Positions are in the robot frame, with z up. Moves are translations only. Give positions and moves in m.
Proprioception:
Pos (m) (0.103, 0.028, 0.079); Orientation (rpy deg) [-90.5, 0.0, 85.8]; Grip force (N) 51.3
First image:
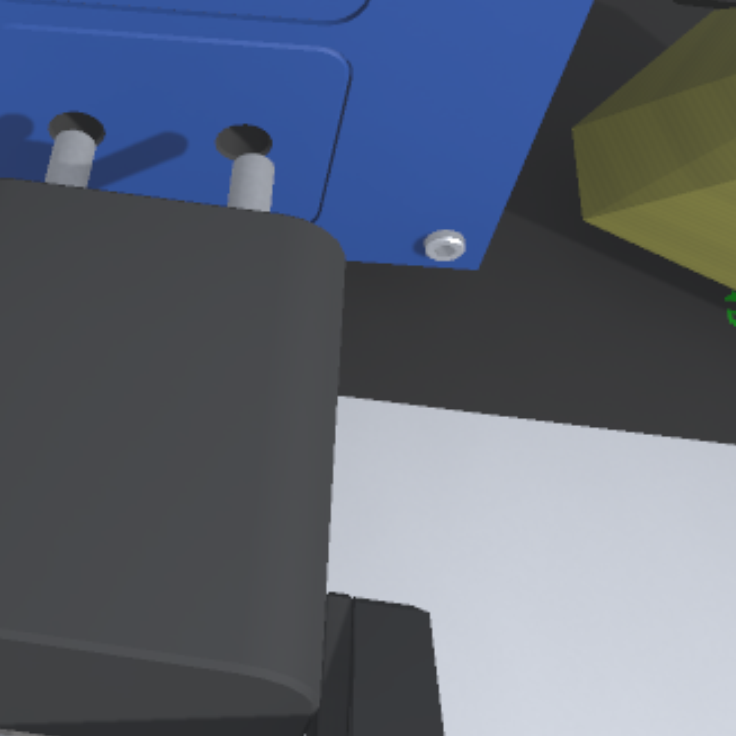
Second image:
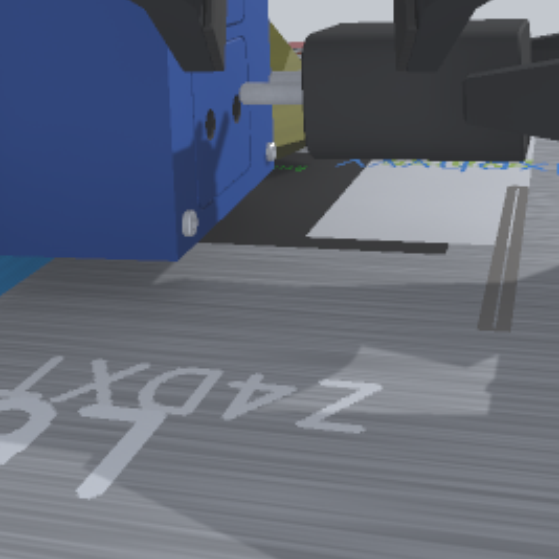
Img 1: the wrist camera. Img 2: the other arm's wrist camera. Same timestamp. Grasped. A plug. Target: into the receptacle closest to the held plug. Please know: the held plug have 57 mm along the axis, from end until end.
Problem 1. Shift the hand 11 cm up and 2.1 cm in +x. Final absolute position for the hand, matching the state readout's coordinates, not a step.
(0.124, 0.028, 0.189)
